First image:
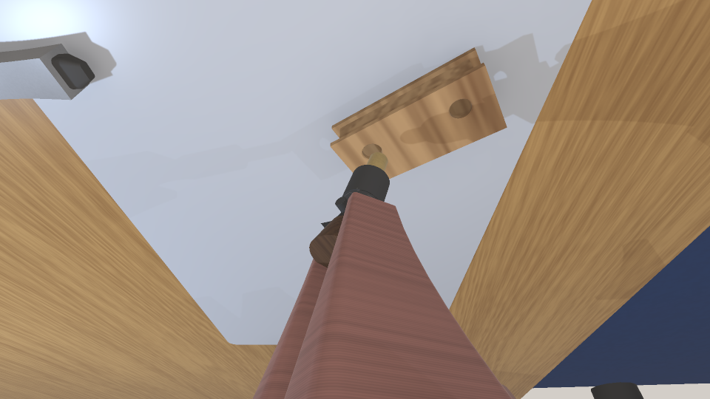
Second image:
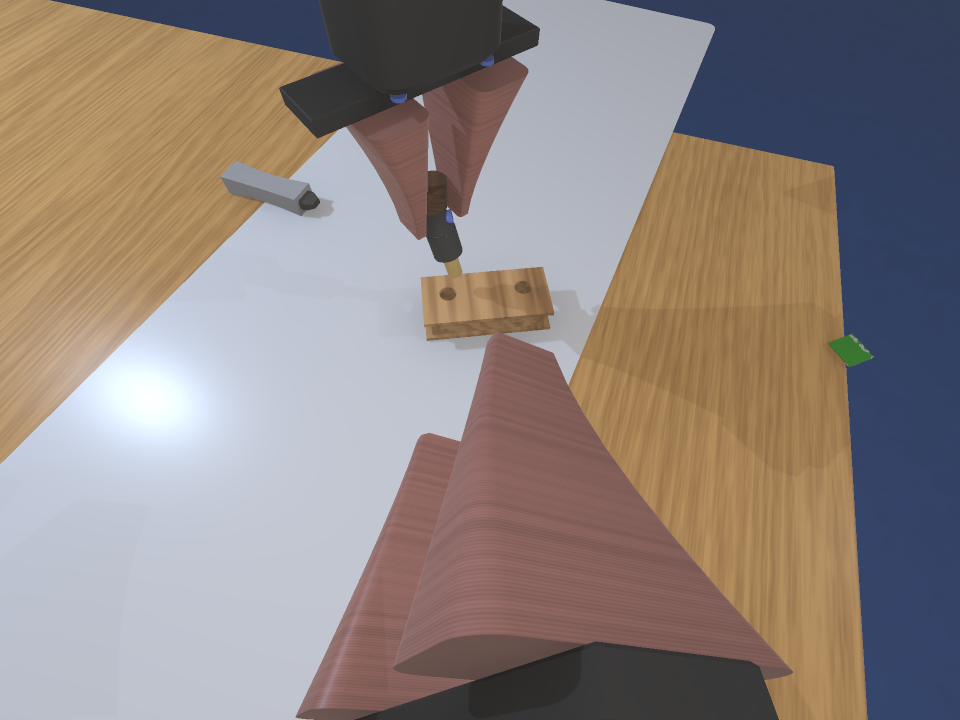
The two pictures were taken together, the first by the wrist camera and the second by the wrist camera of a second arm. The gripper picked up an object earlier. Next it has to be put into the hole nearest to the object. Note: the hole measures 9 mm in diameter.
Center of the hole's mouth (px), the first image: (372, 152)
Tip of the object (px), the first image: (378, 159)
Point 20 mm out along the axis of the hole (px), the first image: (374, 183)
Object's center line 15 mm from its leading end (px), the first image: (370, 182)
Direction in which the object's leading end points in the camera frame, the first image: [0.28, -0.67, 0.69]
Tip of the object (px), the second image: (455, 273)
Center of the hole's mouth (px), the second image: (448, 293)
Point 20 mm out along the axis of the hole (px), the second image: (446, 268)
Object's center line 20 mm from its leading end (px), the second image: (444, 242)
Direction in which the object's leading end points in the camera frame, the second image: [0.22, 0.60, 0.77]
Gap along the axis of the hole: 11.7 mm
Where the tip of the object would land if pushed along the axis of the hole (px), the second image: (456, 287)
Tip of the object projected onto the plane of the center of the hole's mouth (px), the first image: (377, 142)

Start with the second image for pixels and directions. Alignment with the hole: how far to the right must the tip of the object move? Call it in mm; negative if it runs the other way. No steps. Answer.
-4.7

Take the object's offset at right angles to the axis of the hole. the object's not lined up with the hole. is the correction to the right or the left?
to the left

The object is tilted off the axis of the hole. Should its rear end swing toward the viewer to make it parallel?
Yes

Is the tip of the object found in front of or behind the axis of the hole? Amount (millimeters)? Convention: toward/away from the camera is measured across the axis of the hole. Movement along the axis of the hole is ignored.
3.8 mm behind

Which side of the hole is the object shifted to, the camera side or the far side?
The far side, 3.8 mm.

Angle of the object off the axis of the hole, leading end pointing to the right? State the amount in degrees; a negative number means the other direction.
13

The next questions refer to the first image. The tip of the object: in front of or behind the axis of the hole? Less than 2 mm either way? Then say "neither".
In front
